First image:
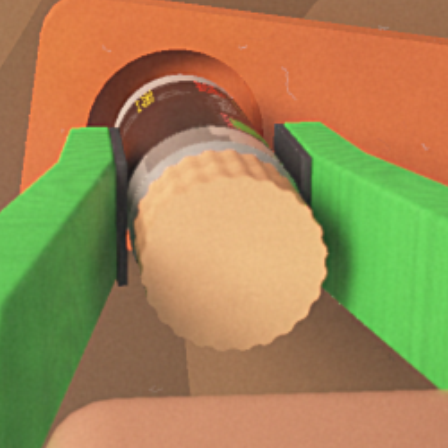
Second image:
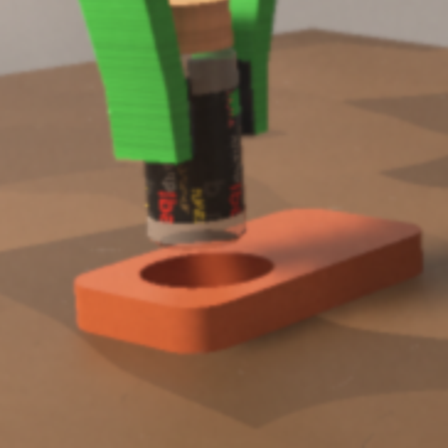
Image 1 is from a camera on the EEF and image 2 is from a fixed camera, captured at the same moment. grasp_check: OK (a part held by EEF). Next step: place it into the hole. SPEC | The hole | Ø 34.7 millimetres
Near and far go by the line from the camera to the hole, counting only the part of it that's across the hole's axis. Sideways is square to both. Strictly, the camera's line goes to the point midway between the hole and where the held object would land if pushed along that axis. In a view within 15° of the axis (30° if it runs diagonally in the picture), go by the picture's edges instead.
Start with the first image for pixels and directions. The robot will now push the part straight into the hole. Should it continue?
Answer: Yes. It's lined up and straight, so push it straight in.
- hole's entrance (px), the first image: (174, 136)
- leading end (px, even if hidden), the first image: (179, 137)
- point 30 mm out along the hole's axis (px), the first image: (194, 184)
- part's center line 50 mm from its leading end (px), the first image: (220, 233)
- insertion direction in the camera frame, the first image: [-0.02, -0.22, 0.98]
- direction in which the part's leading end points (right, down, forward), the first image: [-0.01, -0.22, 0.98]
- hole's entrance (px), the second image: (206, 269)
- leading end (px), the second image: (198, 239)
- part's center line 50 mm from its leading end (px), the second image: (185, 44)
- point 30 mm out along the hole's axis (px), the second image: (199, 154)
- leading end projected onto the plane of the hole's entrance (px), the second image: (200, 268)
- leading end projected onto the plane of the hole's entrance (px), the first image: (174, 127)
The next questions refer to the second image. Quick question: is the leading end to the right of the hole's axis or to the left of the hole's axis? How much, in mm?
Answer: left, 1.6 mm
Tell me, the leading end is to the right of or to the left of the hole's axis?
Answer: left
